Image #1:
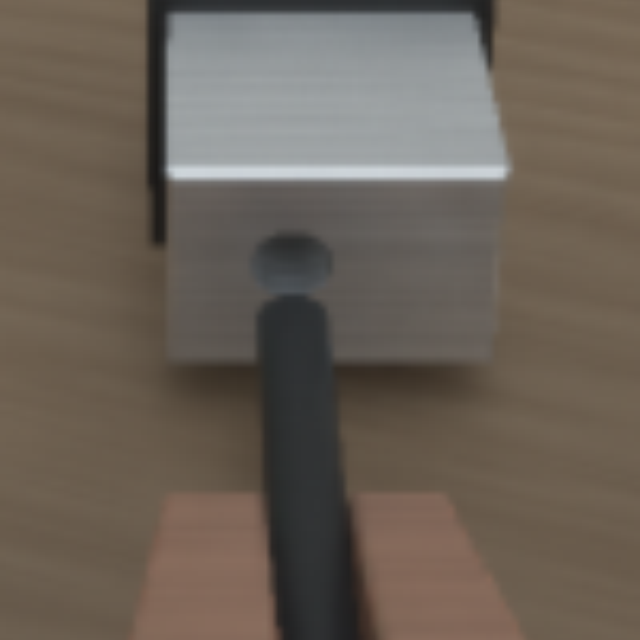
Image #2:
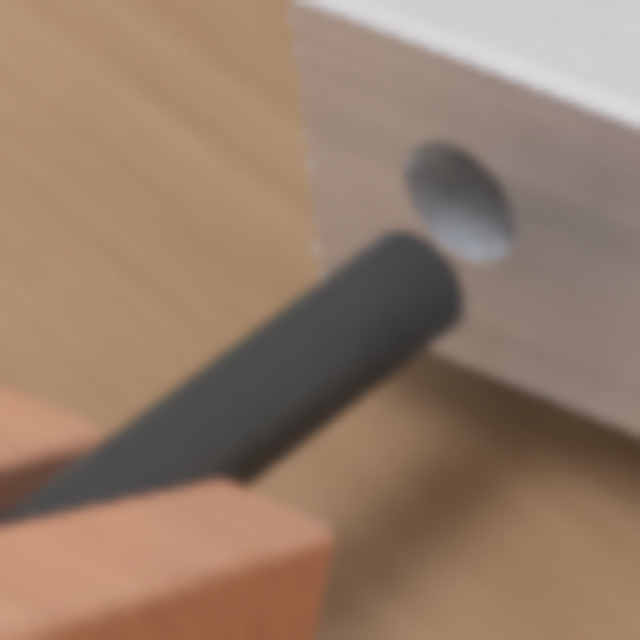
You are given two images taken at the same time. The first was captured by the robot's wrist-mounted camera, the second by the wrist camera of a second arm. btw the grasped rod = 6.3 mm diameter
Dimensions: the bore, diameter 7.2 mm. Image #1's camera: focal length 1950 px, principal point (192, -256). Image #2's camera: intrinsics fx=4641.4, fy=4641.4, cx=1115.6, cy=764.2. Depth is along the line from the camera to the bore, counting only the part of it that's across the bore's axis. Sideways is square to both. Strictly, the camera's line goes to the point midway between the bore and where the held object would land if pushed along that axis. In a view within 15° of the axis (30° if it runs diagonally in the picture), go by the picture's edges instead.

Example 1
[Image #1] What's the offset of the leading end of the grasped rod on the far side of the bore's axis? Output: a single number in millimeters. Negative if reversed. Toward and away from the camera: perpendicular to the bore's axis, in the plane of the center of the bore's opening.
2.9
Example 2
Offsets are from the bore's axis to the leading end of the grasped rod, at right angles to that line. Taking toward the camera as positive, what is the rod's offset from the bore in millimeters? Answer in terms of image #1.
-2.9 mm
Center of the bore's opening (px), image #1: (291, 265)
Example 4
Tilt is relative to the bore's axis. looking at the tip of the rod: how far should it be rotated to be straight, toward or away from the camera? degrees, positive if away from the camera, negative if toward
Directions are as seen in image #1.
-3°
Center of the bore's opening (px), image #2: (459, 201)
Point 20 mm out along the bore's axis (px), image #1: (303, 439)
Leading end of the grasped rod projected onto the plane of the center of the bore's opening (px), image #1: (290, 291)
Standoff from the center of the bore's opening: 3.3 mm
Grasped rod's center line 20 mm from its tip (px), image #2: (180, 461)
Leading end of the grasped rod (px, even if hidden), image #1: (291, 317)
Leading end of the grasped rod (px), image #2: (424, 276)
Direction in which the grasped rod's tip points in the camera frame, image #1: [0.00, -0.40, 0.92]
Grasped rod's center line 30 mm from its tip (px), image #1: (312, 595)
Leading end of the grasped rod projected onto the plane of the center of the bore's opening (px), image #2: (462, 245)
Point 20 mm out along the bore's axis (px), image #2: (218, 395)
